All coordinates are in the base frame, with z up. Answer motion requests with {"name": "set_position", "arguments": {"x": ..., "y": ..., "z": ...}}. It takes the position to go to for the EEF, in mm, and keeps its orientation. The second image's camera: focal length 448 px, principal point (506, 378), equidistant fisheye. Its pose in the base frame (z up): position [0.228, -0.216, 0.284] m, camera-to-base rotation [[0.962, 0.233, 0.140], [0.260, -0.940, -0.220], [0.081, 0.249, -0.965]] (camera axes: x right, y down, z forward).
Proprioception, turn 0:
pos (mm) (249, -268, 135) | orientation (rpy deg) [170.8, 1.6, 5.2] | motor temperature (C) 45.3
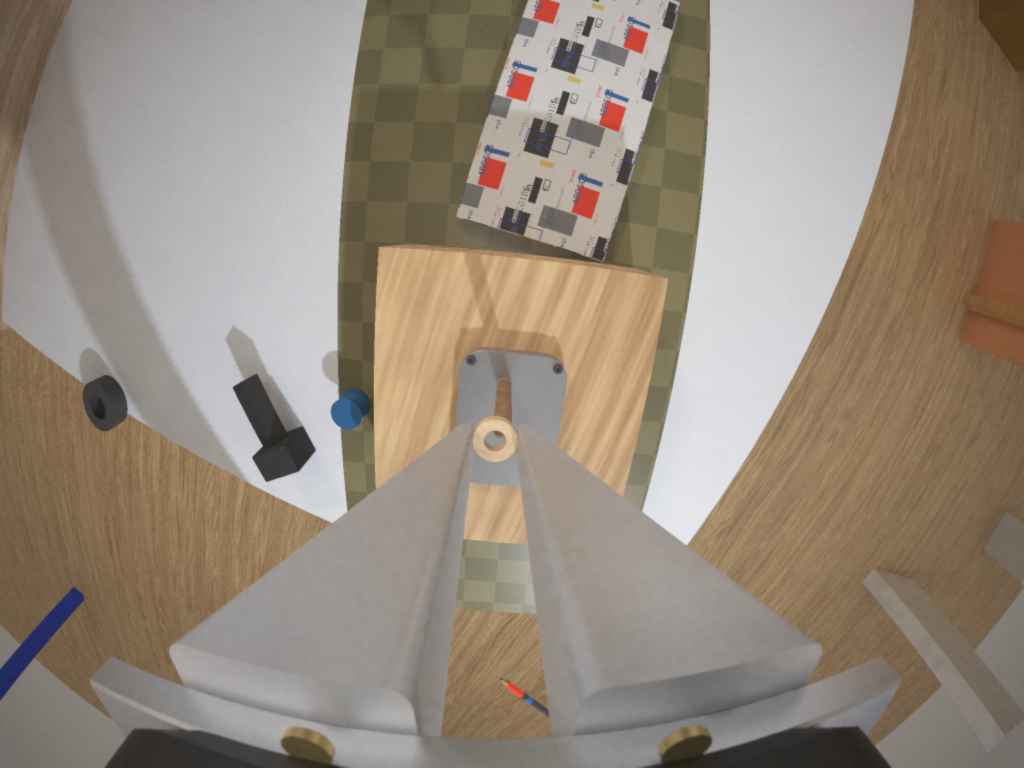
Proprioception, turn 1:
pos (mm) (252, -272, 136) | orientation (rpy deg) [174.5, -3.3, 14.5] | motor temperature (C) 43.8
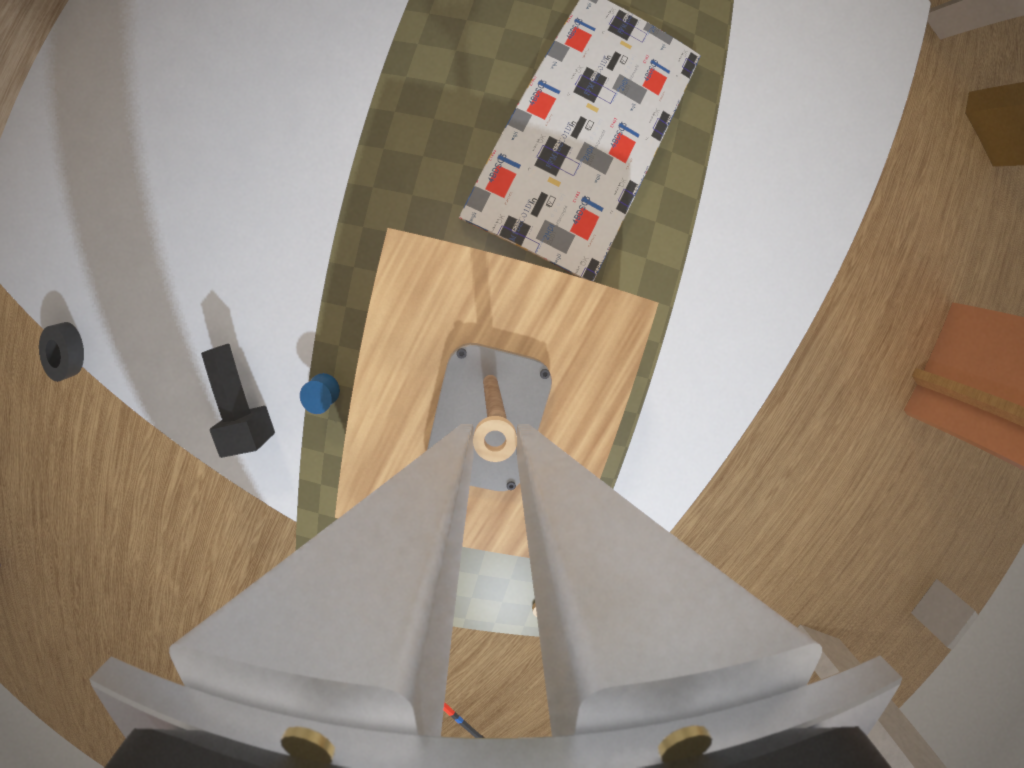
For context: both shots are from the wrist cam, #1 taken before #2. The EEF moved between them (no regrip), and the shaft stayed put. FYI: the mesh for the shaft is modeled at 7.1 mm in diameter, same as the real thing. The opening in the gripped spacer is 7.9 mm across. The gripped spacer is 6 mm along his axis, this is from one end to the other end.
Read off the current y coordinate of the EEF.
-272
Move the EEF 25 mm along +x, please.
{"name": "set_position", "arguments": {"x": 277, "y": -272, "z": 136}}
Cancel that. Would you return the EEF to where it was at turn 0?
{"name": "set_position", "arguments": {"x": 249, "y": -268, "z": 135}}
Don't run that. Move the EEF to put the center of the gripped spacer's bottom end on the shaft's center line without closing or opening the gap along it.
{"name": "set_position", "arguments": {"x": 252, "y": -267, "z": 136}}
